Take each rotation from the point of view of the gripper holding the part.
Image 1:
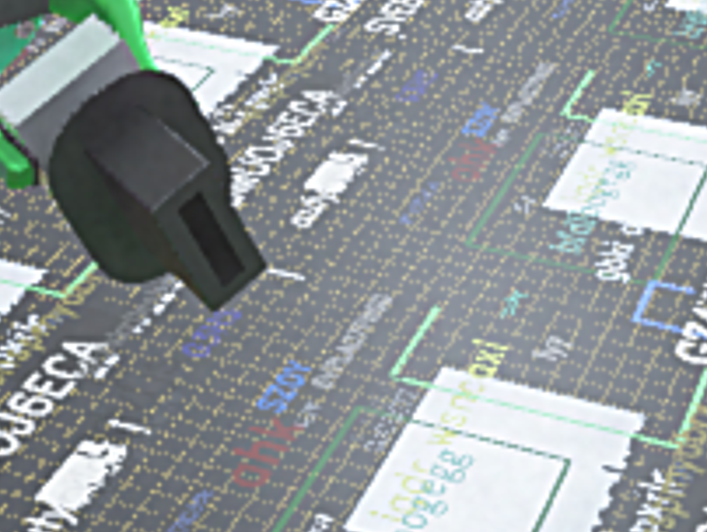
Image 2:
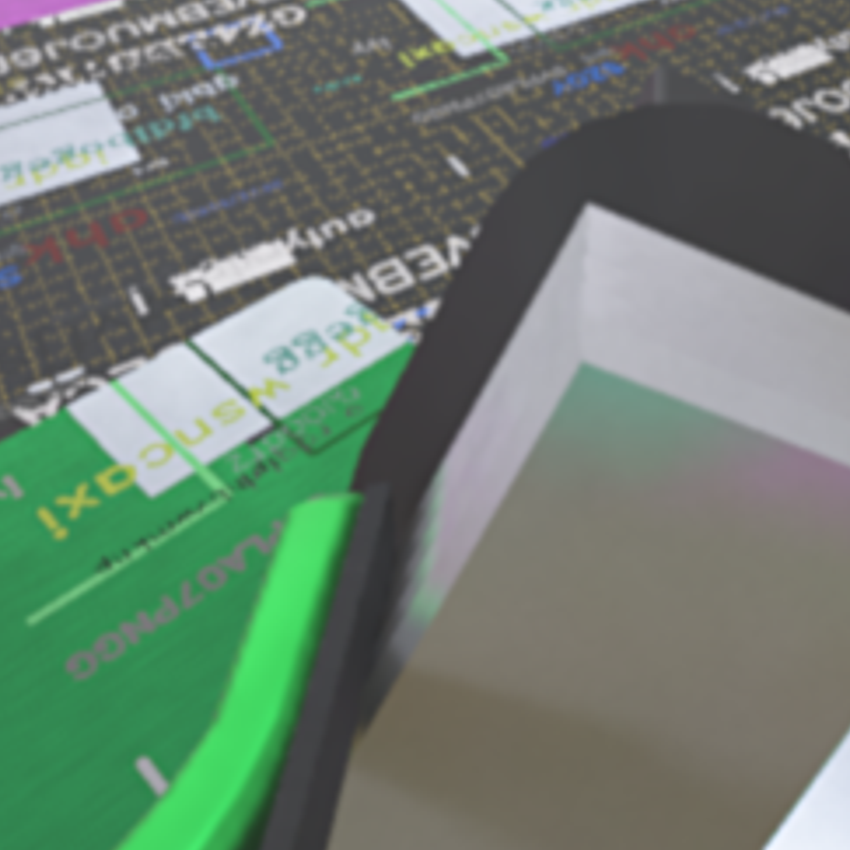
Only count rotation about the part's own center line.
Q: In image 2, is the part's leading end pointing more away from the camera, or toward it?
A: away
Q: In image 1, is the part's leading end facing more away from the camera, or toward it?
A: toward
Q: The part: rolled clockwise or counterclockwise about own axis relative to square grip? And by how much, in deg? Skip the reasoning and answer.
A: 27° clockwise
